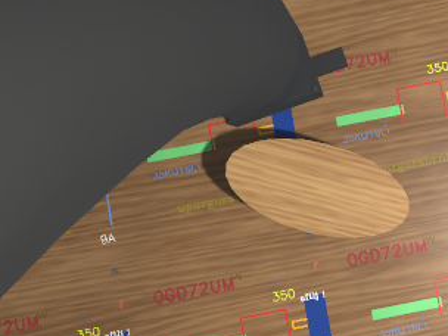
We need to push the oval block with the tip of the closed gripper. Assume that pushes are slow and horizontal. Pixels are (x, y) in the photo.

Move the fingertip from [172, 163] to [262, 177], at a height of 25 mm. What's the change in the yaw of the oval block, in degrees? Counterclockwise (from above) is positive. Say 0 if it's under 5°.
0

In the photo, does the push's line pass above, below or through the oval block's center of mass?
Through it

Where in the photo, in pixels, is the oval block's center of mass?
[320, 186]
